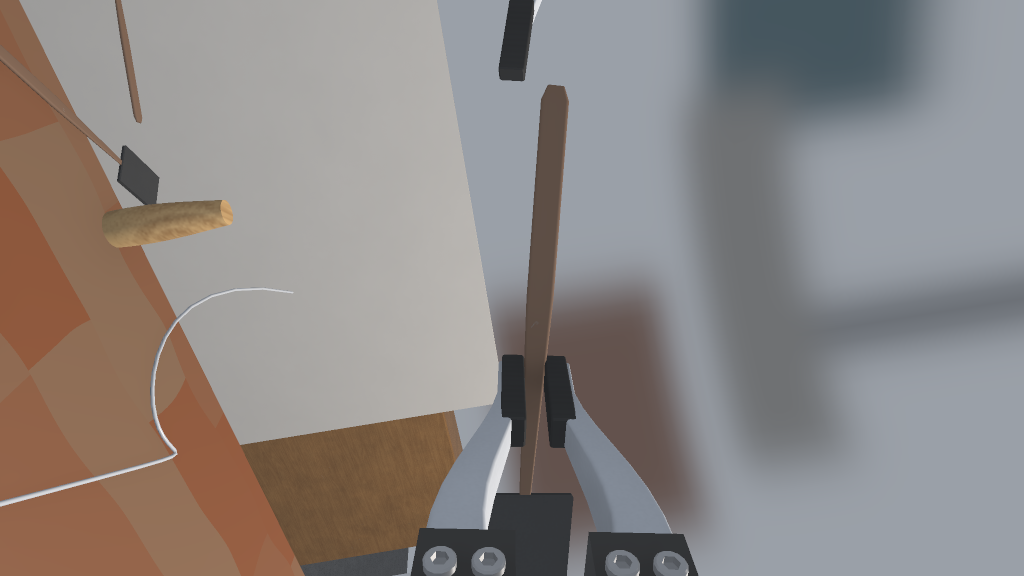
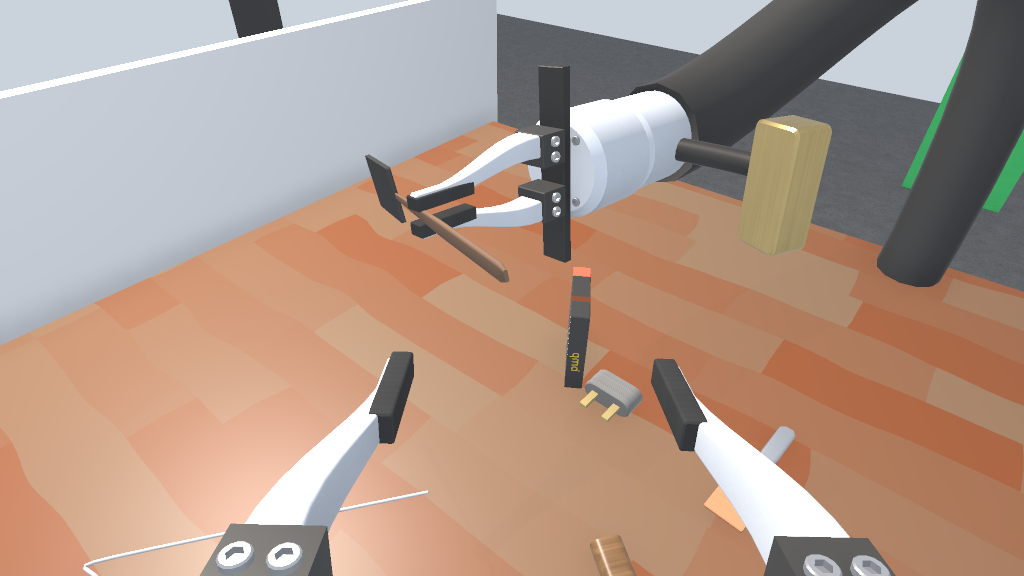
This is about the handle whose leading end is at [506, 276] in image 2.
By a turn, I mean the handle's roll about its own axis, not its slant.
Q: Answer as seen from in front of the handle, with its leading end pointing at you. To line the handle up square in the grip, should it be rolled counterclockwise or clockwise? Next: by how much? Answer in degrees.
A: Clockwise, 8°
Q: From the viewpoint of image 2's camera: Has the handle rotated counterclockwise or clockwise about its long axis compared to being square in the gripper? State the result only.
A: Counterclockwise
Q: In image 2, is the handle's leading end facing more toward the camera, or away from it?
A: Toward
